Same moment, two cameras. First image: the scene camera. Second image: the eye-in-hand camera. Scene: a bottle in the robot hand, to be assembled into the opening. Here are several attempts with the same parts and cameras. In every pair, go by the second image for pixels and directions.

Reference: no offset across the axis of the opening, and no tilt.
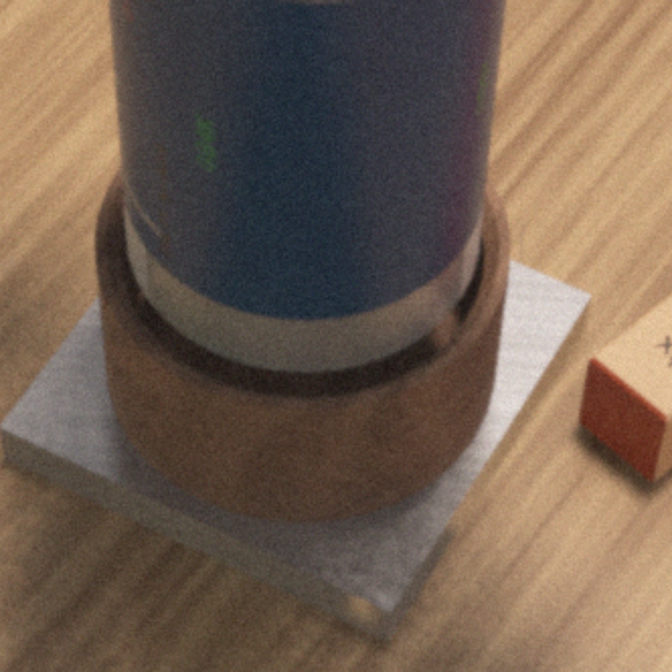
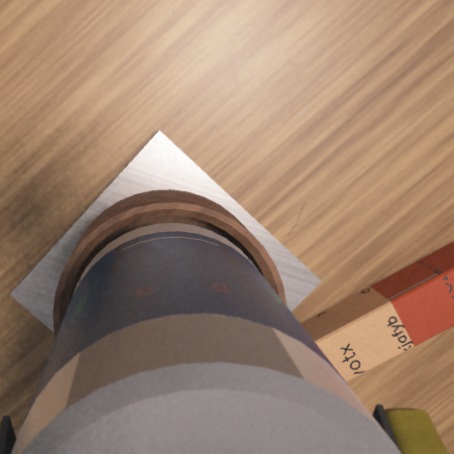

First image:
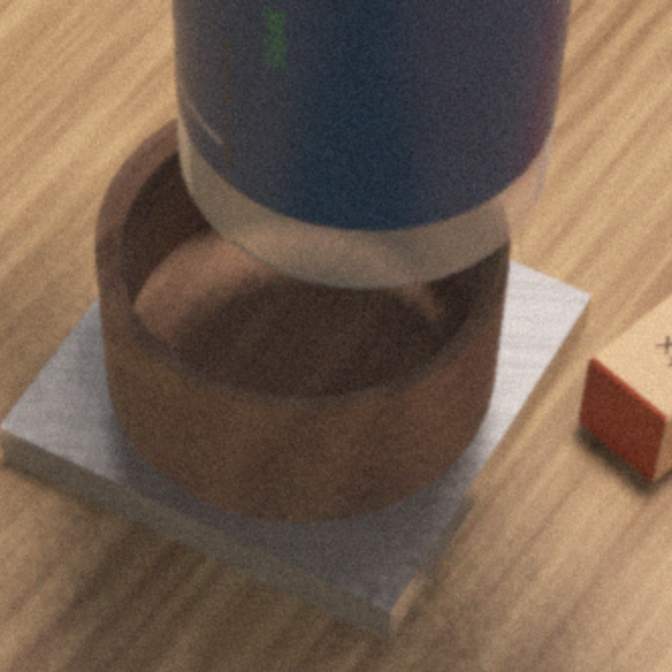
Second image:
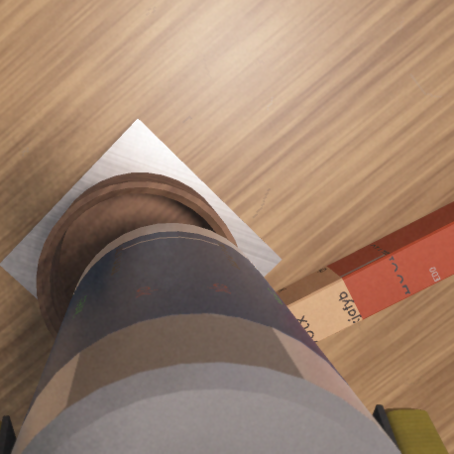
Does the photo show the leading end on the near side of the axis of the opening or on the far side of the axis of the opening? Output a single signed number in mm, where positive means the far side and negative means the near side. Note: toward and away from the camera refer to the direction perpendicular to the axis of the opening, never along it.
3.7
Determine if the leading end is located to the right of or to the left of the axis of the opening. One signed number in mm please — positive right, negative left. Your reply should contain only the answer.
7.4
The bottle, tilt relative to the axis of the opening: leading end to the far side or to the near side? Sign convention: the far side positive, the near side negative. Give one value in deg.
0.4

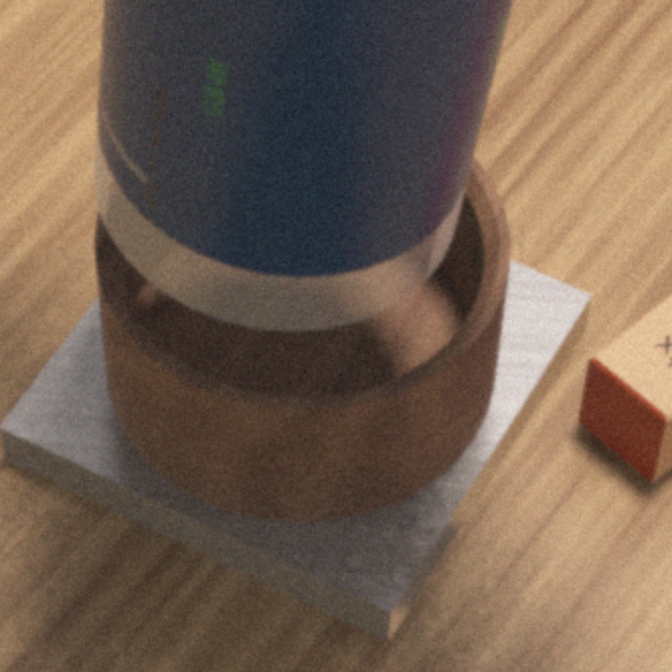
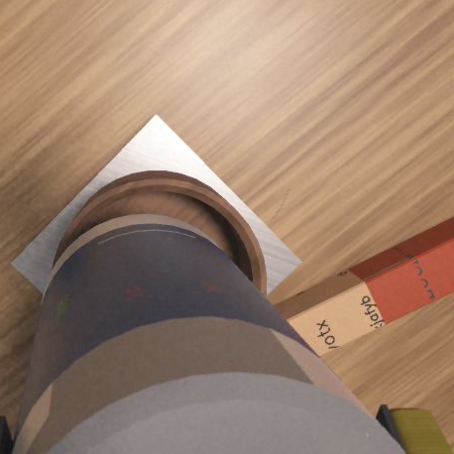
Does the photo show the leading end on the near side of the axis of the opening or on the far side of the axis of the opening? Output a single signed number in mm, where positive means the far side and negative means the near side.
1.9
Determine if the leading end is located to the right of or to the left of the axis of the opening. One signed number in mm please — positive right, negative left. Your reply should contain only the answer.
-4.8
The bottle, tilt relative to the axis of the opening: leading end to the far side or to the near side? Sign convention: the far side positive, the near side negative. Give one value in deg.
-2.5

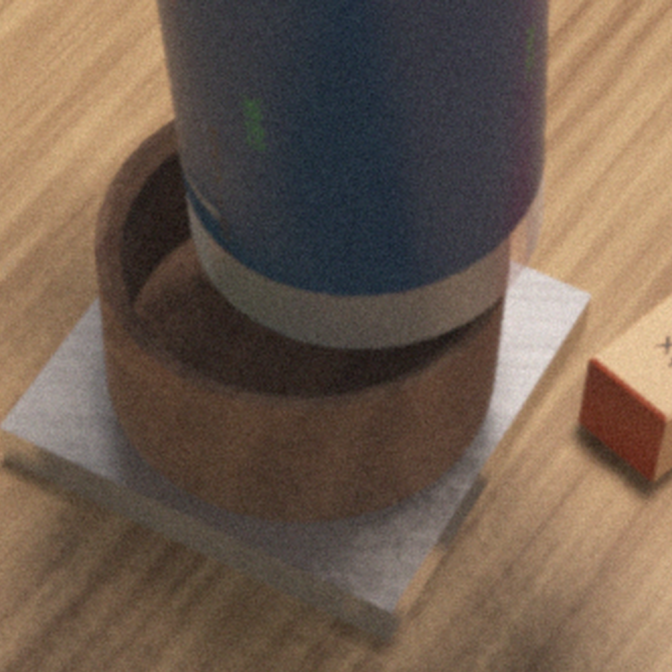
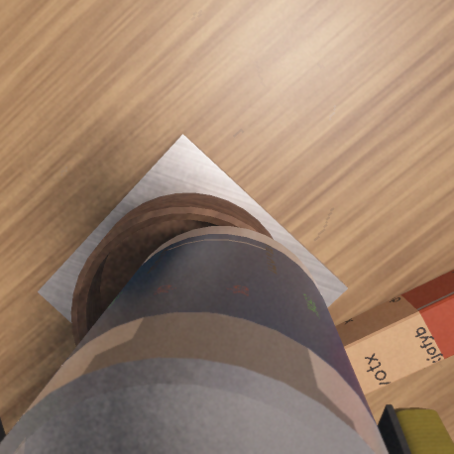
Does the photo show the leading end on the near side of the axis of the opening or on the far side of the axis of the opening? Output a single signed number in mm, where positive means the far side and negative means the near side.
-0.7
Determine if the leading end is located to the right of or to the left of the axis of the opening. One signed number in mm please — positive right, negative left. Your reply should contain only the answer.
9.8
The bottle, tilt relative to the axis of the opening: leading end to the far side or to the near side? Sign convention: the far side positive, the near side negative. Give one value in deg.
1.1

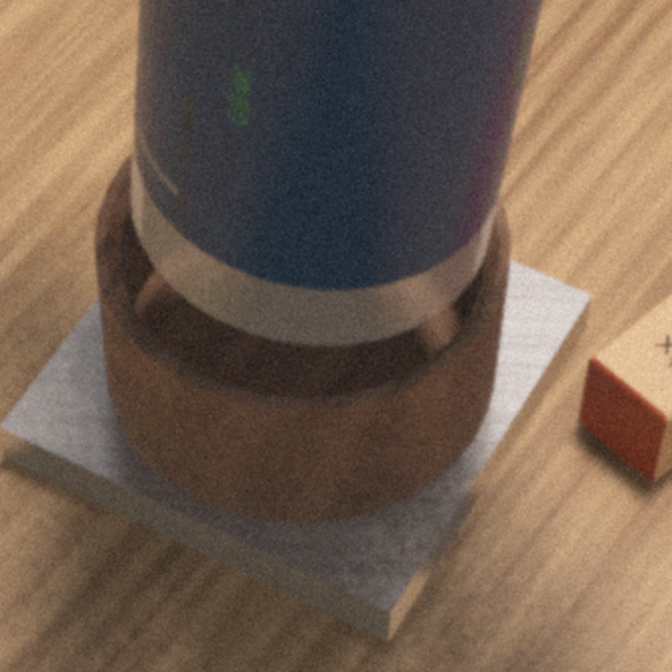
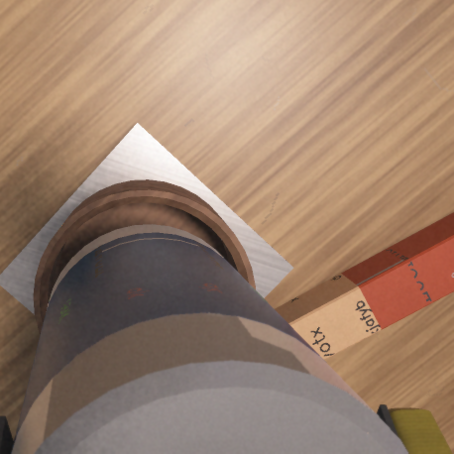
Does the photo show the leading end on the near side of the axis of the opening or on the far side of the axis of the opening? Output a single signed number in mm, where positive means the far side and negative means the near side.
2.5
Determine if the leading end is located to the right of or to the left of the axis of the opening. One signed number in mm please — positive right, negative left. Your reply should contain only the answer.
0.4
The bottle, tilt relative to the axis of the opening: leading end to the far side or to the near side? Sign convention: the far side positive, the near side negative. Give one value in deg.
0.2

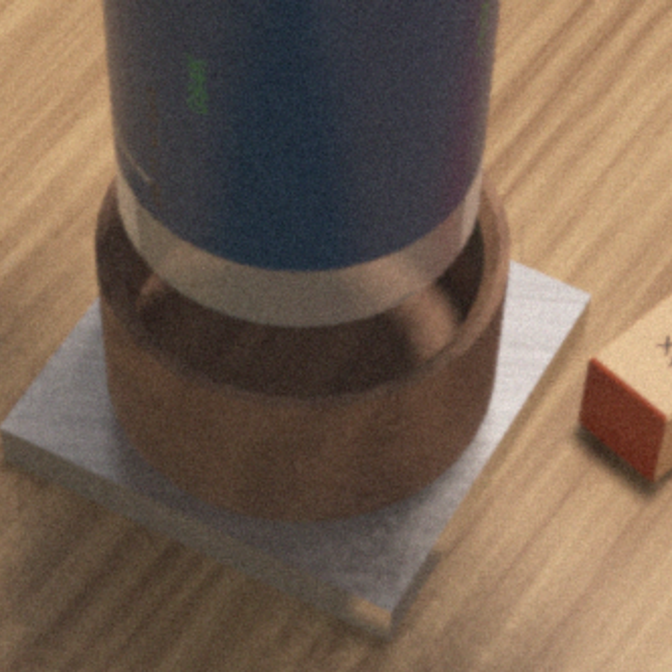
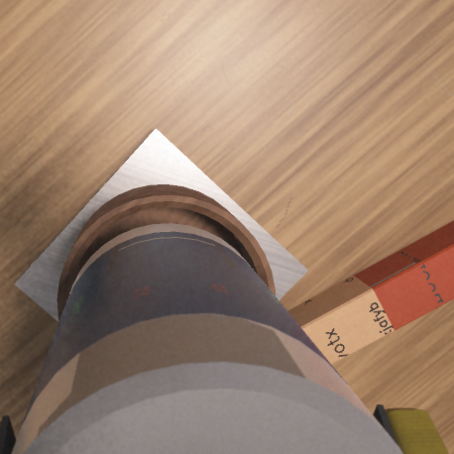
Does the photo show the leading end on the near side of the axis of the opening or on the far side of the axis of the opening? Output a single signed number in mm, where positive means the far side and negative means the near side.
0.4
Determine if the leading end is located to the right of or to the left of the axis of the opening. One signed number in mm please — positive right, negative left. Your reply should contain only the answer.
-1.0
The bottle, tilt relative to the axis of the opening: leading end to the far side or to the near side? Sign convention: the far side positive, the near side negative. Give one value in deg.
0.0
